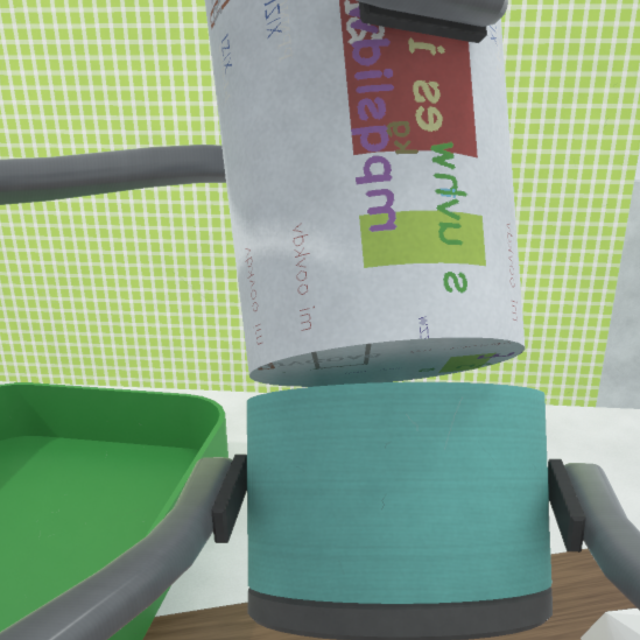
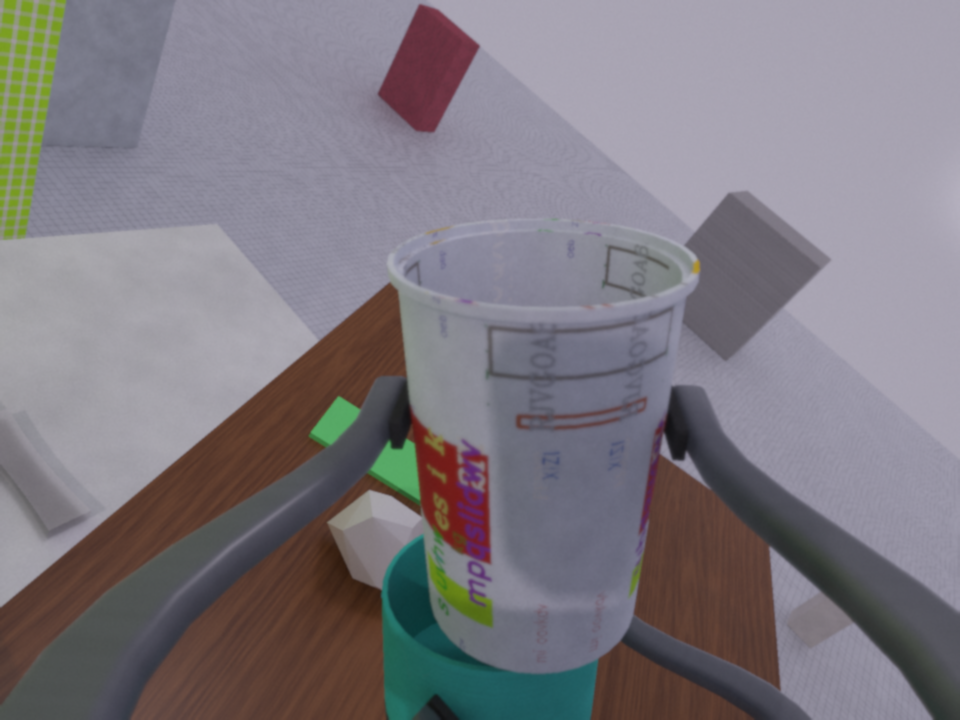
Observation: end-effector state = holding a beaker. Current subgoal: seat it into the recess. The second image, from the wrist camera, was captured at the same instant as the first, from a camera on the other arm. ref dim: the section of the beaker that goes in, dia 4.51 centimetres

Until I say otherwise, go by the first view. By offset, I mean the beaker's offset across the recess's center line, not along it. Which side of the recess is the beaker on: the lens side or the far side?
the lens side

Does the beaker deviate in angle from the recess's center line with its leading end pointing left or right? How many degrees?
right, 4 degrees

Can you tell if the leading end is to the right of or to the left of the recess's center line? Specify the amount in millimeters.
left, 1.3 mm

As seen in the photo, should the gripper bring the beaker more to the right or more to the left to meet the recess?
It should bring it more to the right.

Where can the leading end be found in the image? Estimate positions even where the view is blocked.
[385, 365]

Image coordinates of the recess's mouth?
[393, 400]

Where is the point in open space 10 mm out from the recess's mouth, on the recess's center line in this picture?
[392, 345]

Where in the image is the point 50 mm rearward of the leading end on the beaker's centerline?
[357, 77]

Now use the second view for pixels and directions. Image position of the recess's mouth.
[493, 583]

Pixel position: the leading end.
[531, 588]

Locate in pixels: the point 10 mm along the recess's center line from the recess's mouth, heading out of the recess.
[495, 548]

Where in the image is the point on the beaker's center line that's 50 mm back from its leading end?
[537, 390]

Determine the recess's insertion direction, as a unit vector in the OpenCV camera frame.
[-0.03, 0.93, 0.37]

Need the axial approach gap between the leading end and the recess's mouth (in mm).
4.7 mm

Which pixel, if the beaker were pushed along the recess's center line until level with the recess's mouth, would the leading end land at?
[530, 605]

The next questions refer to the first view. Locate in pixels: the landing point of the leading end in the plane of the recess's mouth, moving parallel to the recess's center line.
[386, 394]

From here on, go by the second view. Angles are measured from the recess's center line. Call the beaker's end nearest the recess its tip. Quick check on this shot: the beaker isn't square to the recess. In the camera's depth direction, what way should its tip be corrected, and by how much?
Toward the camera, 4°

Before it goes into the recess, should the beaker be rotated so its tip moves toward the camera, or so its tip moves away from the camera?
It should be rotated so its tip moves toward the camera.

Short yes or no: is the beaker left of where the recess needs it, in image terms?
No
